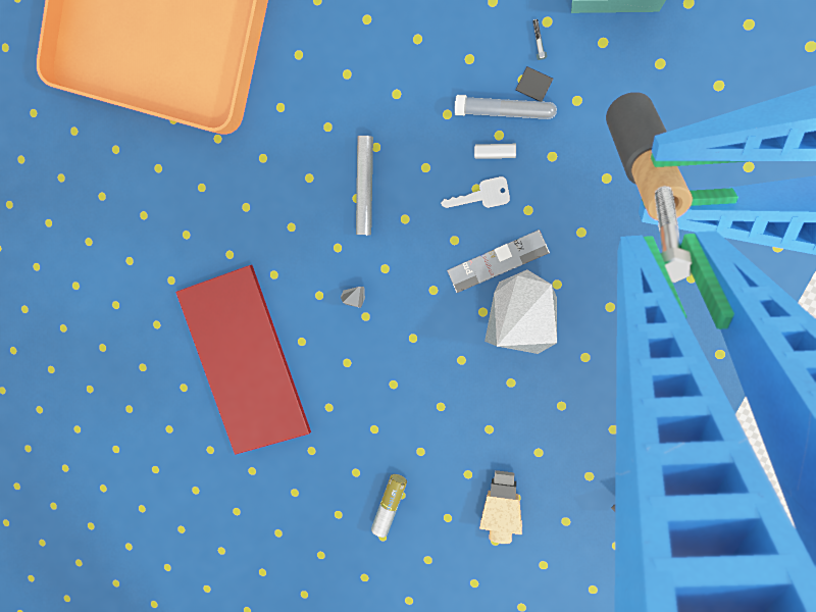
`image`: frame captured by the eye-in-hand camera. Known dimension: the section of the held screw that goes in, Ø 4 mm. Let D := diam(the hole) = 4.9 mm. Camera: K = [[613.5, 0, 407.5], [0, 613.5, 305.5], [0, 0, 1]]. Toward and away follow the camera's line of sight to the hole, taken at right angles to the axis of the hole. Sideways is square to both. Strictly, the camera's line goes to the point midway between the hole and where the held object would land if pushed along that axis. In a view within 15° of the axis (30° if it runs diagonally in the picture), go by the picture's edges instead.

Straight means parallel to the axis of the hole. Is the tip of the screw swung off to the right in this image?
Yes.

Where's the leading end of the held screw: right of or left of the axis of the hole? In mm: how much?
left, 0.1 mm

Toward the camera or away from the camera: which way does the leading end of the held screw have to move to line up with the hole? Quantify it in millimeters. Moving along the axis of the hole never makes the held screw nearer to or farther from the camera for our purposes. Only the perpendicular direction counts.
away, 9.6 mm

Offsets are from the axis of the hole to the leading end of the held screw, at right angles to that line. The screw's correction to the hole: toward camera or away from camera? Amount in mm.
Away from camera, 9.6 mm.
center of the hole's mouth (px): (669, 205)
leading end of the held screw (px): (663, 192)
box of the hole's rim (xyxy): [659, 197, 679, 213]
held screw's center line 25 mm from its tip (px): (674, 266)
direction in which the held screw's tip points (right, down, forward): [0.19, -0.73, 0.66]
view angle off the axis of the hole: 41.6°
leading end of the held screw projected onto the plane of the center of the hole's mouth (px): (657, 178)
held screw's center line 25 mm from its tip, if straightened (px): (694, 264)
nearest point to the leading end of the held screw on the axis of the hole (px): (676, 219)
